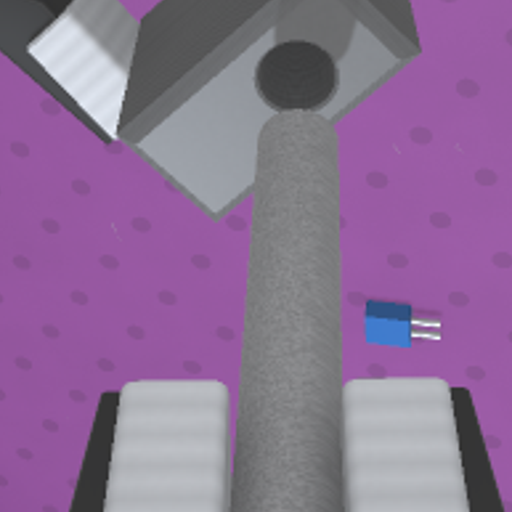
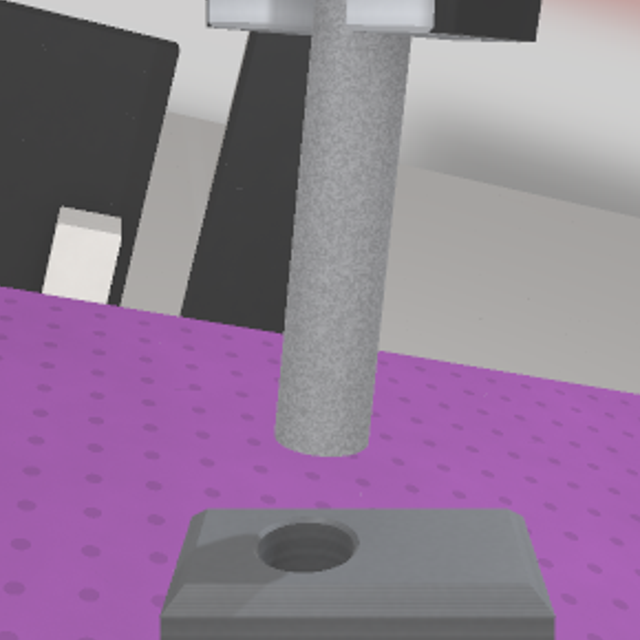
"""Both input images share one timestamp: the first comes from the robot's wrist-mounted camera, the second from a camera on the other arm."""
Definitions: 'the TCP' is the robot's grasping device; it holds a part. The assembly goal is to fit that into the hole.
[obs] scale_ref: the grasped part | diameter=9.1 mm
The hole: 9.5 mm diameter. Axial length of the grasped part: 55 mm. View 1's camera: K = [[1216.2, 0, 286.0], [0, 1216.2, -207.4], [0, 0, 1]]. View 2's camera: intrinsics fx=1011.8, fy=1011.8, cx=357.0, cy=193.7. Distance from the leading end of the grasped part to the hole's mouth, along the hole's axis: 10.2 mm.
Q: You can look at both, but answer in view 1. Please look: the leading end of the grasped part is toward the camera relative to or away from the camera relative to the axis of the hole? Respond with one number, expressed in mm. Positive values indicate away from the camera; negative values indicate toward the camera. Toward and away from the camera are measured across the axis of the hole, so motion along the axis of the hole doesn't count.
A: 2.2
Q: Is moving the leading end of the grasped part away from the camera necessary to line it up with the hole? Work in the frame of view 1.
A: No
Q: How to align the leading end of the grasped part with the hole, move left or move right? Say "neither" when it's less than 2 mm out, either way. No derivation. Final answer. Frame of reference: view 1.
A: neither
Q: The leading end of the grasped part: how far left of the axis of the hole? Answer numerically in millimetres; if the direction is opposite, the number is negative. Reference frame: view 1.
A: 0.1
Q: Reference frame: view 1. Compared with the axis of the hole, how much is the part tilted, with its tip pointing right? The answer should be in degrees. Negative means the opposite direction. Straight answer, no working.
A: 2
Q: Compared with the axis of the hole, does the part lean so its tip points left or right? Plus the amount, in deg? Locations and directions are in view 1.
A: 2° right
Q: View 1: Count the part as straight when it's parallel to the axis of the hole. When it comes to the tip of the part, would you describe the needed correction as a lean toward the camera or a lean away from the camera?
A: Away
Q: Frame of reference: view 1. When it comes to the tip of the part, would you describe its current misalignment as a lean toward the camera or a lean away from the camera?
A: Toward
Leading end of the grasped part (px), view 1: (298, 141)
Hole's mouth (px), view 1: (296, 78)
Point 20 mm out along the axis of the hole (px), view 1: (299, 177)
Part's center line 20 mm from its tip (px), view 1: (294, 276)
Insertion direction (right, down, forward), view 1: [-0.01, -0.30, 0.95]
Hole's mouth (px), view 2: (306, 543)
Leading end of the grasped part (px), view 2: (321, 437)
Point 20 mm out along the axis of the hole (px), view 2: (304, 346)
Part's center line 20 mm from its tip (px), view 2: (341, 235)
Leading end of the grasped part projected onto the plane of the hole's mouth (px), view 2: (322, 534)
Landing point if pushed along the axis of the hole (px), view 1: (296, 93)
